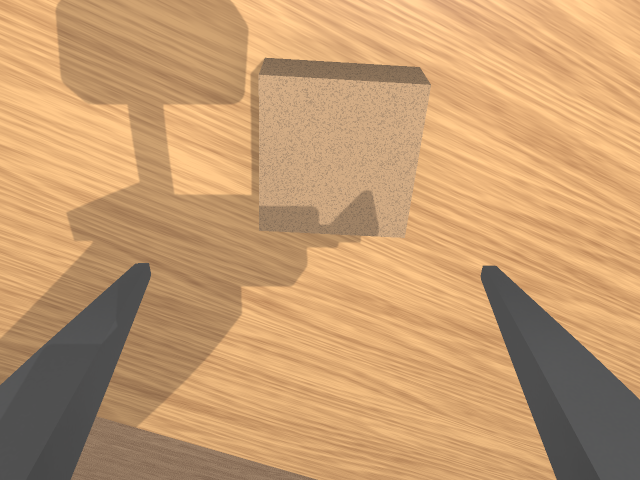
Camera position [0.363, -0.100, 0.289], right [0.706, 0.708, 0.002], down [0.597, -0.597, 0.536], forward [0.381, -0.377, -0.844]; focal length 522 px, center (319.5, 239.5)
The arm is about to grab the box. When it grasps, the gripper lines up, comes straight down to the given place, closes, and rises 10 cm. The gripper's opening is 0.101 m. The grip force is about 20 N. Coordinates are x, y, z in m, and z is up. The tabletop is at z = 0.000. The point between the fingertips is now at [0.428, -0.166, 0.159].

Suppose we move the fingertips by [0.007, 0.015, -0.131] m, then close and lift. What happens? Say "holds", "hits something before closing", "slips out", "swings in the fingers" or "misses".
holds

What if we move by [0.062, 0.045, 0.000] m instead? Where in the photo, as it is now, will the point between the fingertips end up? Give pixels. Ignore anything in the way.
[554, 300]

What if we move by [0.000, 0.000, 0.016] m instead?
[316, 303]

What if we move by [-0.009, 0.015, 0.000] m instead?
[330, 221]

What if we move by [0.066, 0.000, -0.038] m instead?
[429, 307]
